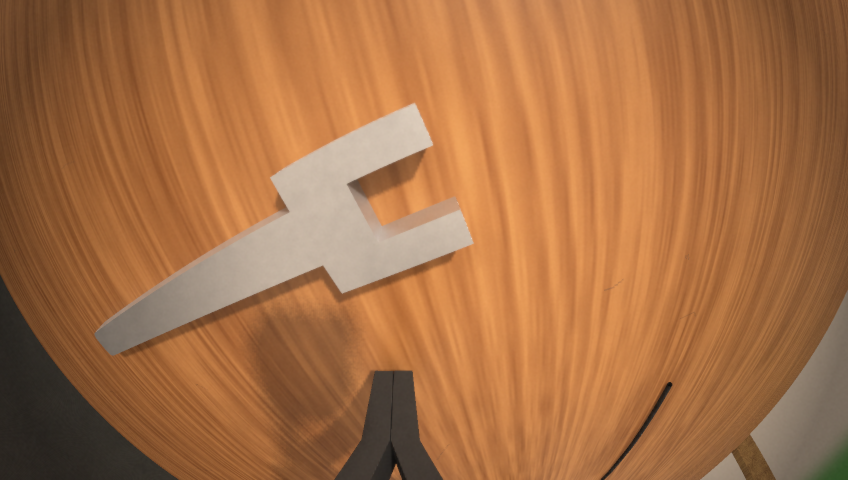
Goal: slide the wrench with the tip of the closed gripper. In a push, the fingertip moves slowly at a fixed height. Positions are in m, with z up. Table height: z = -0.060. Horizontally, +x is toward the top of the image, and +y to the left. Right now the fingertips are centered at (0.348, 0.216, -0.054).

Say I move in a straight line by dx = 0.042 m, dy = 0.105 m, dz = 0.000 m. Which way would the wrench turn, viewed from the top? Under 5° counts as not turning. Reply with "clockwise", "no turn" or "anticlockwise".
clockwise

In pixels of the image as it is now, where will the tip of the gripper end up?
(135, 287)

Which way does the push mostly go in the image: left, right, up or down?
left
